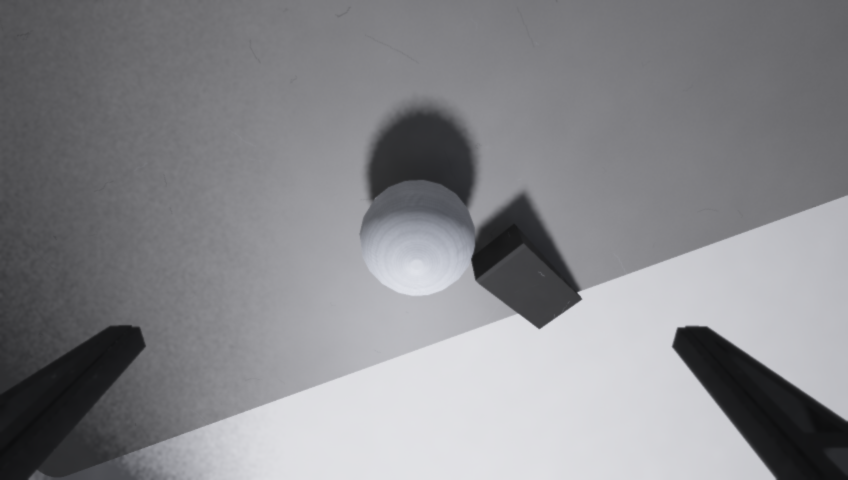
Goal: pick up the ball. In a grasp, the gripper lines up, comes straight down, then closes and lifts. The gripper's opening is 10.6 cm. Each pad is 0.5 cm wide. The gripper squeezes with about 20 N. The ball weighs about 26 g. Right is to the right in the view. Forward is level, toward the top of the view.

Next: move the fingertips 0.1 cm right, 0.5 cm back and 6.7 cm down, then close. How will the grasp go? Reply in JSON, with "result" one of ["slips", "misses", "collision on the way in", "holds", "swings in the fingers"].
{"result": "slips"}

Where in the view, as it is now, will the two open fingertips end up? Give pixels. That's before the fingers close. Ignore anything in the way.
(262, 226) and (573, 226)

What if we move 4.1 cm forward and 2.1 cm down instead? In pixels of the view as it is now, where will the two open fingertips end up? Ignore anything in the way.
(150, 107) and (667, 107)

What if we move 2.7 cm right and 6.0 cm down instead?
(334, 221) and (663, 221)

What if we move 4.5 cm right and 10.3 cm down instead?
(397, 181) and (657, 181)

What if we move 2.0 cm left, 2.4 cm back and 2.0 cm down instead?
(135, 362) and (539, 362)
